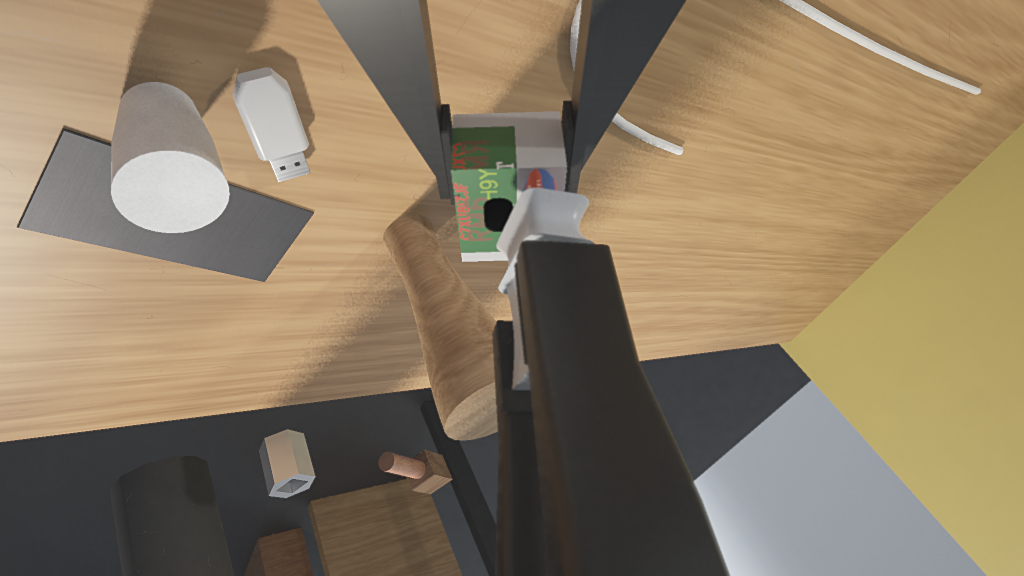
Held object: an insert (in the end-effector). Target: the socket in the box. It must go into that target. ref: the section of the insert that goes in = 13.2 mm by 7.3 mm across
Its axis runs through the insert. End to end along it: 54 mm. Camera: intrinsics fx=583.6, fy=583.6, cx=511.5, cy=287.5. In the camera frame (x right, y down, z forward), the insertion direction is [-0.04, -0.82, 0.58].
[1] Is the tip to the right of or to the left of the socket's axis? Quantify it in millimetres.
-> Right, 11 mm
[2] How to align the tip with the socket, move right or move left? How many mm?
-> Left, 11 mm
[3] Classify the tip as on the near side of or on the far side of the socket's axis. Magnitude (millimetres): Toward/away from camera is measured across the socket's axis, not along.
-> Near side, 14 mm
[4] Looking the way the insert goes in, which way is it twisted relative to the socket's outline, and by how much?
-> Clockwise, 17°
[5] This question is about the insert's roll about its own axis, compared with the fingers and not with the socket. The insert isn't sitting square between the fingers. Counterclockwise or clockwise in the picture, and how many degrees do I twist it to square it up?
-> Counterclockwise, 6°
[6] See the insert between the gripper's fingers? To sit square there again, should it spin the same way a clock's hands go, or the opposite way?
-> It should spin the opposite way to a clock's hands, by 6°.
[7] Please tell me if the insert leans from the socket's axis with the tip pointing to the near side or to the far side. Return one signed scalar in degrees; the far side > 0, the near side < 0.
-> -5
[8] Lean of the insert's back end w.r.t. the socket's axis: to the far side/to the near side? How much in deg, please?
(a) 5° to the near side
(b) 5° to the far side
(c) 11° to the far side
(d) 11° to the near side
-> b
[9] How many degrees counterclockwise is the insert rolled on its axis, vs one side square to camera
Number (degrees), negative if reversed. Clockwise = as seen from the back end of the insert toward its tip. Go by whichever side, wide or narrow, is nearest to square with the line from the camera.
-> -22
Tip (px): (536, 180)
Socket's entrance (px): (498, 215)
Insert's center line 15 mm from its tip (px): (540, 226)
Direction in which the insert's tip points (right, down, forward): [-0.05, -0.86, 0.50]
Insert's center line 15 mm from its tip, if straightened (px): (539, 223)
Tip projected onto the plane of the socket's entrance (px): (536, 177)
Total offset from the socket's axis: 18 mm
